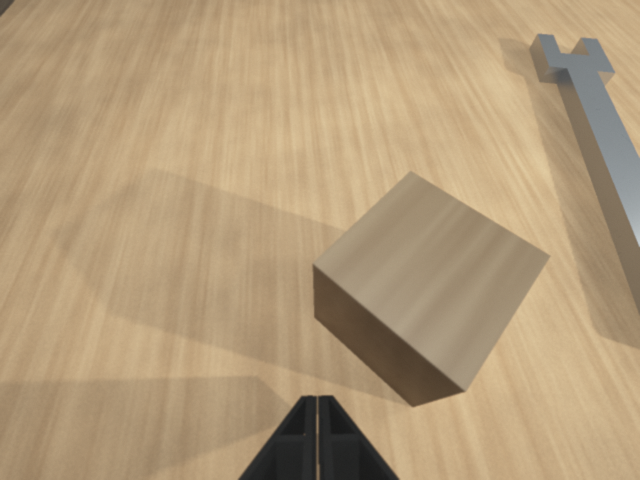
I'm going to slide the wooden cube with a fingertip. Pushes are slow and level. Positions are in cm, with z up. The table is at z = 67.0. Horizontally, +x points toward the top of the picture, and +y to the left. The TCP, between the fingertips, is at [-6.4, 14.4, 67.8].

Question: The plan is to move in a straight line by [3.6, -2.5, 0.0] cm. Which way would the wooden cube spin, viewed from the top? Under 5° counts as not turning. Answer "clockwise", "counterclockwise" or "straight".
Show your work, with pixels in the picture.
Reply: The push goes from [317, 410] to [386, 297].
In the picture, it goes mostly up.
The center of mass is at [411, 292]. Projected to the push's height, it's at [401, 307].
The push's line passes left of the center of mass.
Pushing up, left of the center of mass, turns it clockwise.
Answer: clockwise
